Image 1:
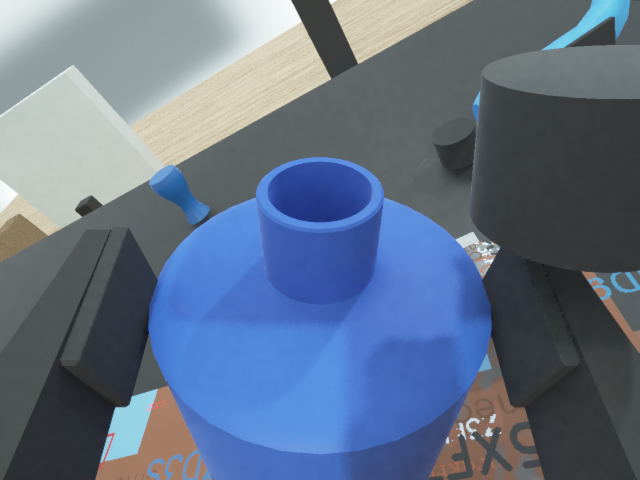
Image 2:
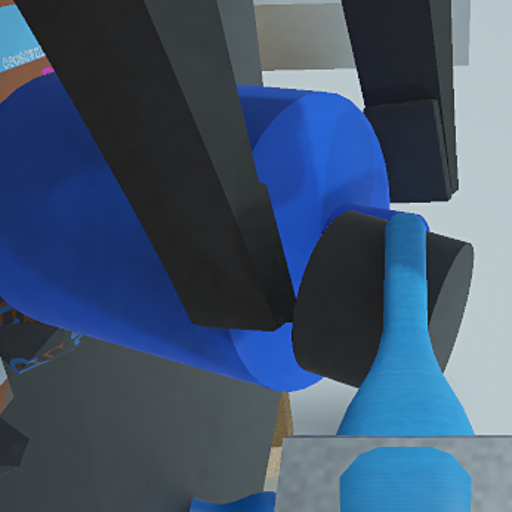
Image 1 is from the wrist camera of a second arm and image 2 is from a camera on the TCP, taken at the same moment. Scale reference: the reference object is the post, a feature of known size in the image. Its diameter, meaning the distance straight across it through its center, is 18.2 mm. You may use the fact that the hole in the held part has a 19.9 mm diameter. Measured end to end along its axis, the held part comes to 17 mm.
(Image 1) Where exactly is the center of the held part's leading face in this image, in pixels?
(569, 216)
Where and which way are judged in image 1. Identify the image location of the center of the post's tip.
(320, 189)
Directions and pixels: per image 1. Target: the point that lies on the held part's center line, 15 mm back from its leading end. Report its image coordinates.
(600, 90)
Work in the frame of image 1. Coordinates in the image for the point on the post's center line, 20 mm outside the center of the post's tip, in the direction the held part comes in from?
(320, 39)
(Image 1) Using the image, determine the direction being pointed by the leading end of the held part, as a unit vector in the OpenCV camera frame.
[0.11, 0.84, 0.54]
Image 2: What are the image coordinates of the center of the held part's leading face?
(330, 290)
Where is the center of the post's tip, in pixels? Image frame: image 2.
(411, 264)
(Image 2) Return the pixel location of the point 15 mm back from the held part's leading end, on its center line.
(430, 321)
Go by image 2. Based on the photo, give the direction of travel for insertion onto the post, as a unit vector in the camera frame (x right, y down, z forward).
[-0.90, -0.20, 0.40]
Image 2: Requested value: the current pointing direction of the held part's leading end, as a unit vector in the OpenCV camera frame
[-0.93, -0.29, 0.23]
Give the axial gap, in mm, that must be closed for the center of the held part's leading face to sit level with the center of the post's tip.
2 mm
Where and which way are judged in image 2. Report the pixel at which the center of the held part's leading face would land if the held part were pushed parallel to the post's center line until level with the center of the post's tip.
(316, 287)
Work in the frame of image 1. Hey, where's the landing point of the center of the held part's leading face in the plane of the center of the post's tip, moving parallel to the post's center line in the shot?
(562, 230)
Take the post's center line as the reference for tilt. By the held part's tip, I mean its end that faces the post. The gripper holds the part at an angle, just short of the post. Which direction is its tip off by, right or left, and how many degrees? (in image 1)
Right, 9 degrees
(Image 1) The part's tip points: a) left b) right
b
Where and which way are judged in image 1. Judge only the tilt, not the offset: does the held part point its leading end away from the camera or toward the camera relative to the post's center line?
toward
